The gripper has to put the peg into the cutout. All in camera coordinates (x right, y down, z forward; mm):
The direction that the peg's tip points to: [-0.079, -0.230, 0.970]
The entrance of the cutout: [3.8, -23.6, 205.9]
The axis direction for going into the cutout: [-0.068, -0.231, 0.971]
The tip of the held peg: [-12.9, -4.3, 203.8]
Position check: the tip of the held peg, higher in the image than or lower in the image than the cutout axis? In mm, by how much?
lower, 18.2 mm
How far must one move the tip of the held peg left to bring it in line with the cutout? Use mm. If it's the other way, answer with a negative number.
-17.1
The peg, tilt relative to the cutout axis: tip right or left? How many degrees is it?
left, 1 deg
